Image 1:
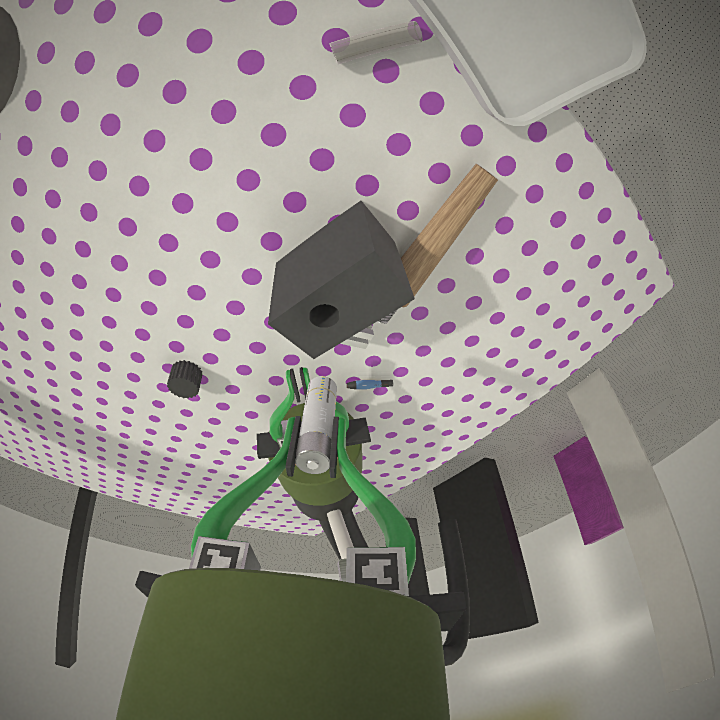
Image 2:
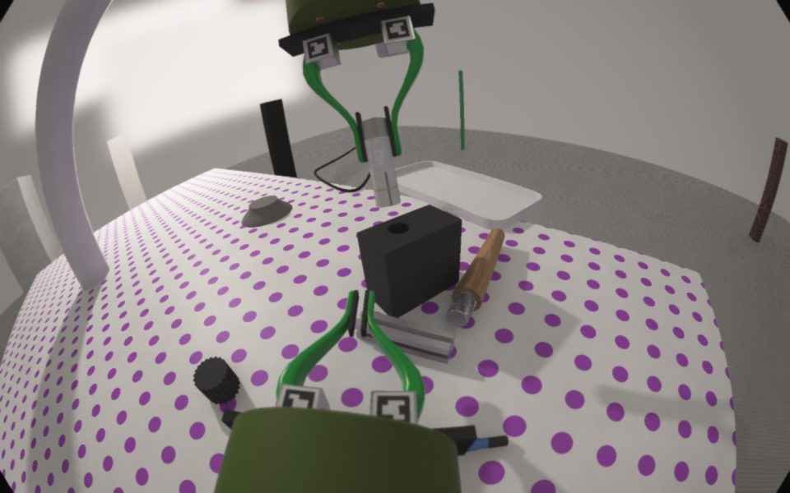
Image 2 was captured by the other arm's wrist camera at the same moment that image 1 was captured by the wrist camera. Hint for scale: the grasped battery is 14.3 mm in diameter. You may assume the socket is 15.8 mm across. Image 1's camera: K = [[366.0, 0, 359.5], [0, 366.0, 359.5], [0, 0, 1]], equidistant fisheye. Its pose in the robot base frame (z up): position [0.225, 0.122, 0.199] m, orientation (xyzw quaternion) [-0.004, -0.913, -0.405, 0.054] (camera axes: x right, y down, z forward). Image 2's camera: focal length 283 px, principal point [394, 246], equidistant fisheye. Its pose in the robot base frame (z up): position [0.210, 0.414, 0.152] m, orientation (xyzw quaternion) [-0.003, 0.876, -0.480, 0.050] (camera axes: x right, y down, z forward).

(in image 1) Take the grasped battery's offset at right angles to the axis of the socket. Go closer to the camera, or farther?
Closer.

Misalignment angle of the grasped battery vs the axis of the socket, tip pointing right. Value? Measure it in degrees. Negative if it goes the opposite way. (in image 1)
+6.2

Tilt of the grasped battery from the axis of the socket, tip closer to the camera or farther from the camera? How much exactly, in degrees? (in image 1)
15.3° farther

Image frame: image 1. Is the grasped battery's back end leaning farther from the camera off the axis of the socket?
No

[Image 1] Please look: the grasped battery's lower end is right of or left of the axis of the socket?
Left

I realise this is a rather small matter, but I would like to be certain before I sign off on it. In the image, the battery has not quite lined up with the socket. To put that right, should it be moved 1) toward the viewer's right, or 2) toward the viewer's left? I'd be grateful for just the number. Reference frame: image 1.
1
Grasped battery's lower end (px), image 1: [322, 387]
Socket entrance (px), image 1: [324, 316]
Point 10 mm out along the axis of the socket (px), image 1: [325, 329]
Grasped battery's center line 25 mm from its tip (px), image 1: [318, 421]
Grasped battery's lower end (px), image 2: [388, 204]
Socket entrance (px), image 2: [398, 228]
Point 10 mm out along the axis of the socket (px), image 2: [397, 215]
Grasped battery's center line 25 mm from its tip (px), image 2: [381, 162]
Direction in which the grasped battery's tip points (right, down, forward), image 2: [0.17, 0.94, 0.28]
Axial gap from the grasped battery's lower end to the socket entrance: 27.9 mm
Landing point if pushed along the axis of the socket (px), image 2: [393, 245]
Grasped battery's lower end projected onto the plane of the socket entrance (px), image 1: [321, 347]

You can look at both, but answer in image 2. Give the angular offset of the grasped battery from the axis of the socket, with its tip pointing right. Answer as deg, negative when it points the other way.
+4.6

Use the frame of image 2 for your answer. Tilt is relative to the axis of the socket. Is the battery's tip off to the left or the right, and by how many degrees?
The right, 4.6°
